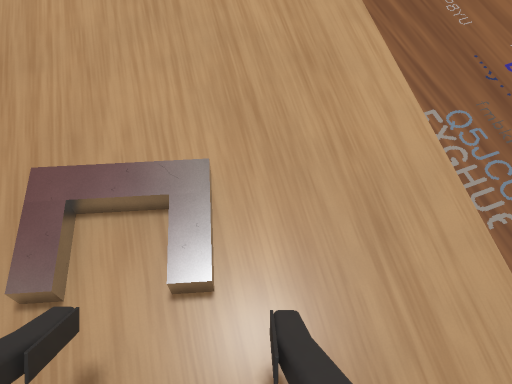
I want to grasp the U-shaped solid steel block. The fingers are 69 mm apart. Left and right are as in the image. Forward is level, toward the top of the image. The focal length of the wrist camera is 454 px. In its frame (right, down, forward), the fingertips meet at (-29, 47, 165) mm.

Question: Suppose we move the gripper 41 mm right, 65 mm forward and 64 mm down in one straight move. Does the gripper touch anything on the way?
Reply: Yes.

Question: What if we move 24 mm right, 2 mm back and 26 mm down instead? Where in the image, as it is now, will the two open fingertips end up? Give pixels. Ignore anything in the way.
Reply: (158, 340) and (326, 343)

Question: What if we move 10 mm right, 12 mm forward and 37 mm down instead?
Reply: (135, 313) and (289, 316)
